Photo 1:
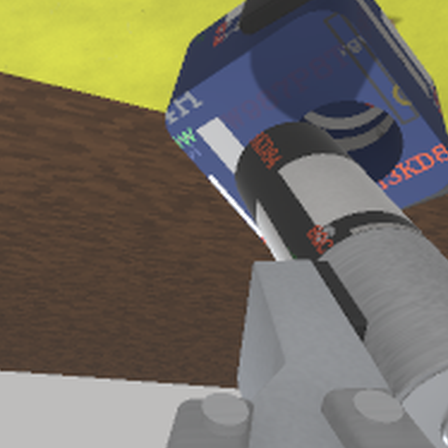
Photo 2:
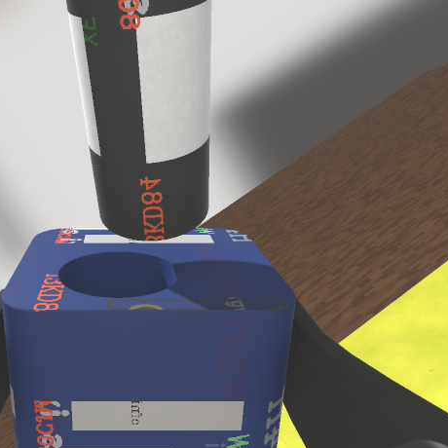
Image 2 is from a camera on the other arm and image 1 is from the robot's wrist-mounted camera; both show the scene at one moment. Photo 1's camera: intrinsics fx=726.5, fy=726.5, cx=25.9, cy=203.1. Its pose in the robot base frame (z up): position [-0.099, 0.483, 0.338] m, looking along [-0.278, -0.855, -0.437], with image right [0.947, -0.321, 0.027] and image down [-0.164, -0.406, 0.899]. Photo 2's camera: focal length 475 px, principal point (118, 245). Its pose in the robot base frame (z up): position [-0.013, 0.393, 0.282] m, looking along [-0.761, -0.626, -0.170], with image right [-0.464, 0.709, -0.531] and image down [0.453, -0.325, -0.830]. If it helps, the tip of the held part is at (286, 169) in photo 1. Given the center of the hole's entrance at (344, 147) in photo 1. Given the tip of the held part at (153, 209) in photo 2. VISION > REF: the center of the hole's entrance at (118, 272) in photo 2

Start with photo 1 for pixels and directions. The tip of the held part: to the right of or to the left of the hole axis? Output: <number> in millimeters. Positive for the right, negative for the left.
-11
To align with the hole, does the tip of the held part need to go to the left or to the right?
Right
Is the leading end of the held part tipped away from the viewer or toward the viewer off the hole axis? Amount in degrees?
6 degrees away
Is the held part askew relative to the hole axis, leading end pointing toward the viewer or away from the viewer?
Away
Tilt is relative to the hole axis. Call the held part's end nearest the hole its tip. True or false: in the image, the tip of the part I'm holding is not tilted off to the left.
False
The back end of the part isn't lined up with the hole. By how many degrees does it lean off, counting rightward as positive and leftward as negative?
+19°
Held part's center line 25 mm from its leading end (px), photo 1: (331, 231)
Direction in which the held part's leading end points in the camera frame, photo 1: [0.00, -0.47, 0.88]
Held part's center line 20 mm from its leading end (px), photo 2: (146, 110)
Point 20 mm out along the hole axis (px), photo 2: (117, 162)
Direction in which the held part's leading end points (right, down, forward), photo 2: [0.10, 0.78, 0.62]
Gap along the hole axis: 10 mm
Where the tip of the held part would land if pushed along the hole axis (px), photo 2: (152, 255)
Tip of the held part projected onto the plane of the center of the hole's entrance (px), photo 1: (288, 144)
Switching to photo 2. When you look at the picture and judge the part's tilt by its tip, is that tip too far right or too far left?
The tip is too far right.
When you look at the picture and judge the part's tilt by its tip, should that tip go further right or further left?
The tip should go further left.
